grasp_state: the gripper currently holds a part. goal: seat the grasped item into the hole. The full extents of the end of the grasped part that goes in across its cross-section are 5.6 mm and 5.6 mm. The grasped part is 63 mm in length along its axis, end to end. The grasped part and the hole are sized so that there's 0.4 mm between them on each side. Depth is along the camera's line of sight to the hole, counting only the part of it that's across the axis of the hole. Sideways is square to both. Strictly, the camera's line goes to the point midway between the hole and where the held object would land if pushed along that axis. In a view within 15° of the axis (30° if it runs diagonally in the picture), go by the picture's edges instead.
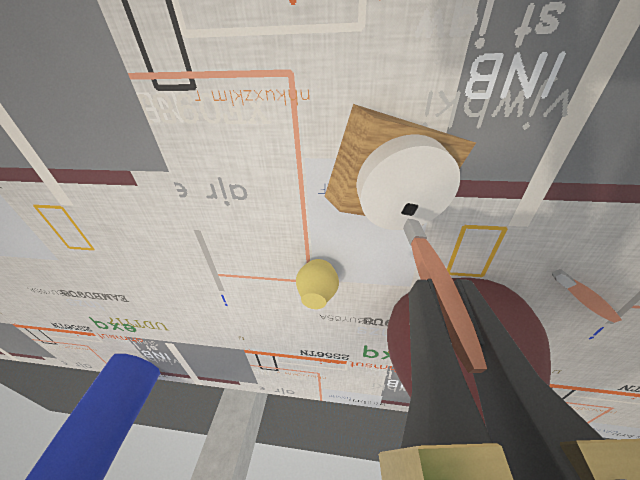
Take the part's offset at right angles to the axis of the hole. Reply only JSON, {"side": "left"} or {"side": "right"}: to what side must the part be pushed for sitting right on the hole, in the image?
{"side": "right"}

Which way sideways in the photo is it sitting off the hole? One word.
left

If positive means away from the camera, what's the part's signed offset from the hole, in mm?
-2.8 mm
